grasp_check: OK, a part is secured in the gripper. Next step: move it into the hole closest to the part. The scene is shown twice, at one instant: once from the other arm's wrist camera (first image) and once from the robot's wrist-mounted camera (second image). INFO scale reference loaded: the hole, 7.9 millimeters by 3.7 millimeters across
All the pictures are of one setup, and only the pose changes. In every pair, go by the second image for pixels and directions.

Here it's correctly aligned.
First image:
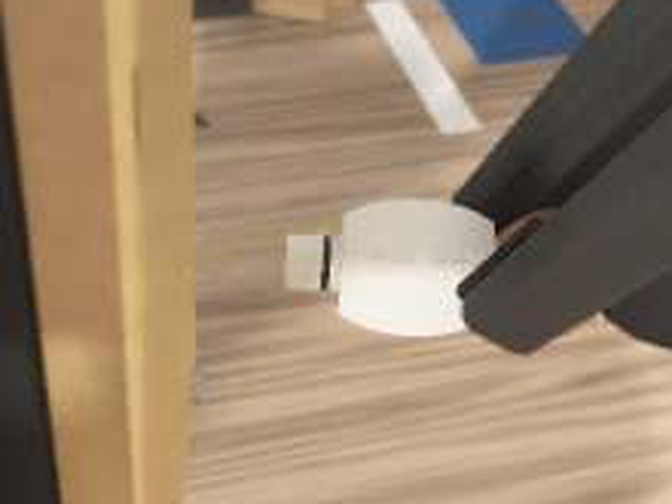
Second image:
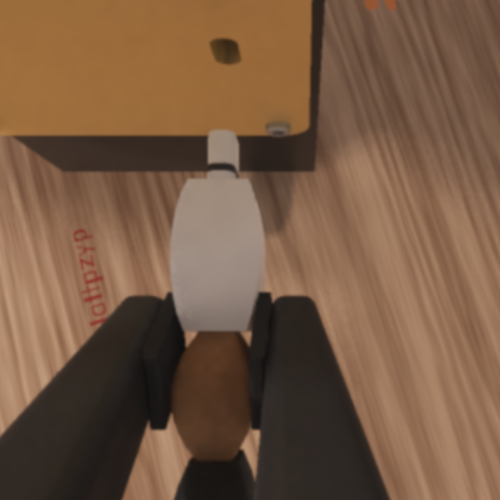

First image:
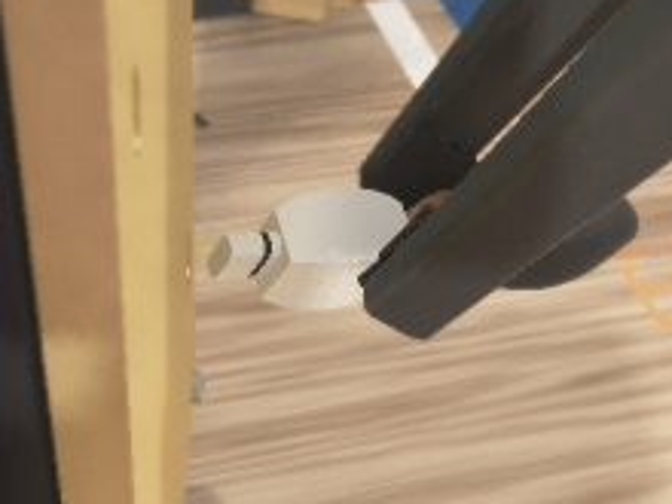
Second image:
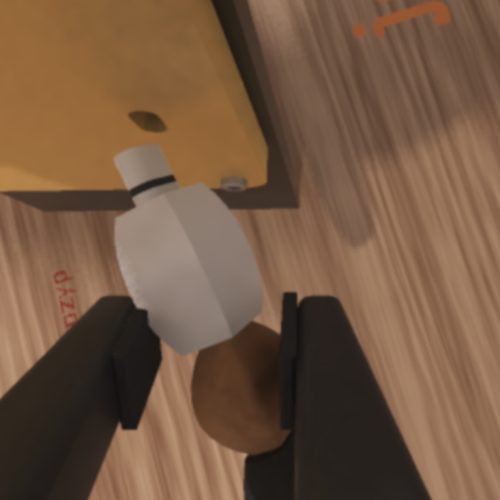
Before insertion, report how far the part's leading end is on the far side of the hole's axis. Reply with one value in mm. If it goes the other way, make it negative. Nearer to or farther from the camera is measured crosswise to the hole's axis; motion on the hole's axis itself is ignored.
-0.8
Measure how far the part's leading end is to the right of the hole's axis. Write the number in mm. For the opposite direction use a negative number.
-1.3
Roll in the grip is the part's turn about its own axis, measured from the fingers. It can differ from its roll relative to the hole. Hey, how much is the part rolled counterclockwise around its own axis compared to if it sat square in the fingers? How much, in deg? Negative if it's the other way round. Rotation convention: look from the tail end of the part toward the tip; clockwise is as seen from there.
20
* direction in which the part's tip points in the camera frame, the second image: [-0.42, -0.90, -0.07]
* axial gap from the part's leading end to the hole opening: 3.9 mm

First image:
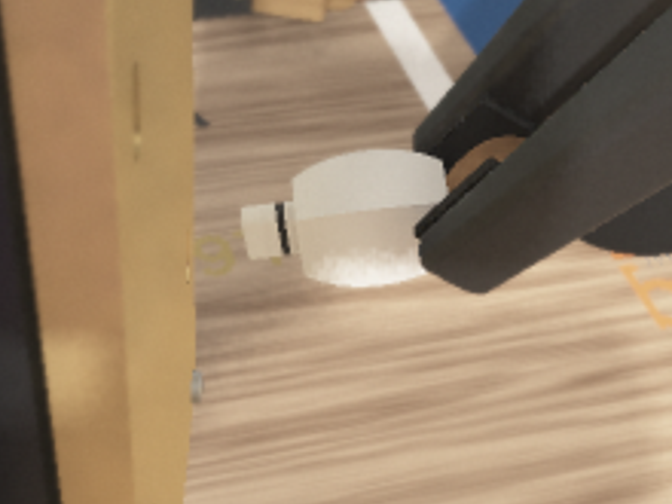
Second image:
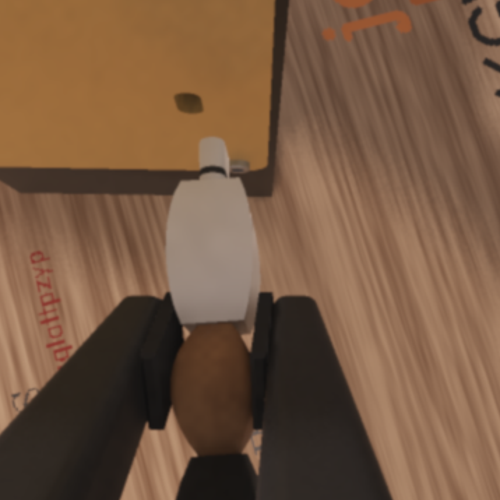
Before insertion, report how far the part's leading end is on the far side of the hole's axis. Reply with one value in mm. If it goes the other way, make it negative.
-1.3
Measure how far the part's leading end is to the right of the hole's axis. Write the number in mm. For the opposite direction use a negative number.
3.6
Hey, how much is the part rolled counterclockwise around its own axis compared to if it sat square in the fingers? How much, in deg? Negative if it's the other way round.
0
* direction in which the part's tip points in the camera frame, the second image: [-0.06, -0.94, 0.33]
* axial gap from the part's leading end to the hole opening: 6.8 mm
